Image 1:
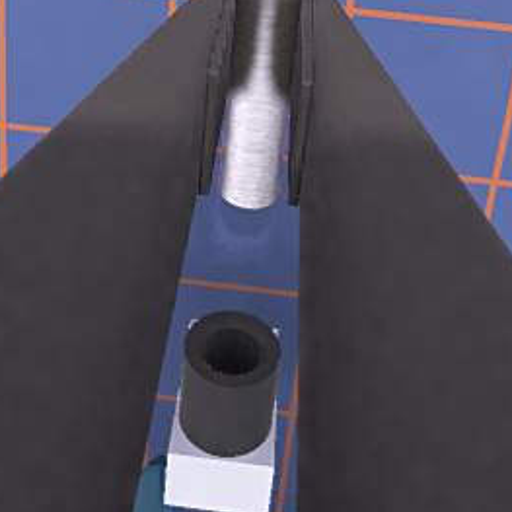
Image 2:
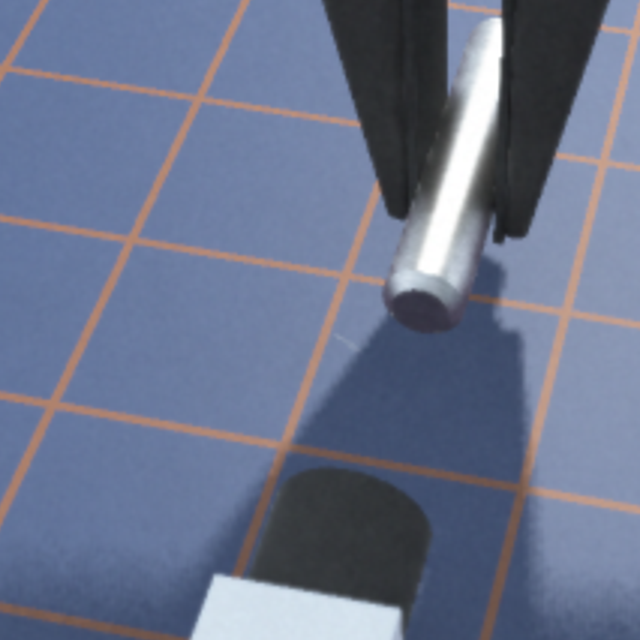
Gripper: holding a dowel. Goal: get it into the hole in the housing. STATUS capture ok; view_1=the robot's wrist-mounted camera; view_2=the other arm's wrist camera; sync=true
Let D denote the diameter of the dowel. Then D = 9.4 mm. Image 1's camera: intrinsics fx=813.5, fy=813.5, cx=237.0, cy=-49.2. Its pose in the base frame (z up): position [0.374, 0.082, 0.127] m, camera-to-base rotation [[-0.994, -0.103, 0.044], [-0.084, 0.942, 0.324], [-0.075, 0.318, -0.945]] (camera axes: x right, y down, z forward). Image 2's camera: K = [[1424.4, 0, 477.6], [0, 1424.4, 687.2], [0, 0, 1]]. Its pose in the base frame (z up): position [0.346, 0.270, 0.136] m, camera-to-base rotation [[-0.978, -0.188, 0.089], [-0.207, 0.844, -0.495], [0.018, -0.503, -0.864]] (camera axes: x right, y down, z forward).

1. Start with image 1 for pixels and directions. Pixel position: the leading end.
[248, 196]
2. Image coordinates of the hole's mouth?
[232, 346]
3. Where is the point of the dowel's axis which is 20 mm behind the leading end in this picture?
[260, 80]
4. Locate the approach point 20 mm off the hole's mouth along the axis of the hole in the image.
[242, 247]
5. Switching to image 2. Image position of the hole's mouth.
[353, 520]
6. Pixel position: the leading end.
[420, 311]
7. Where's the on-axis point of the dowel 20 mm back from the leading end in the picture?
[459, 190]
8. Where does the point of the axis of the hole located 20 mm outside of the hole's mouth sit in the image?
[400, 373]
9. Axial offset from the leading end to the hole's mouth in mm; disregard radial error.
29.3 mm
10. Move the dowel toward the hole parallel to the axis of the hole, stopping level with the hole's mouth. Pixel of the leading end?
[353, 520]
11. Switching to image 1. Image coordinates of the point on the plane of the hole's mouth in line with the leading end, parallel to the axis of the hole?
[232, 346]
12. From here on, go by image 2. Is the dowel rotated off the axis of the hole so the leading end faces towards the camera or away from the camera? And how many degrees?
0°
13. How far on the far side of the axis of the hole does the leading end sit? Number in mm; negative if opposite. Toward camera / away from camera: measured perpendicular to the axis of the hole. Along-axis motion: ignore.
0.0
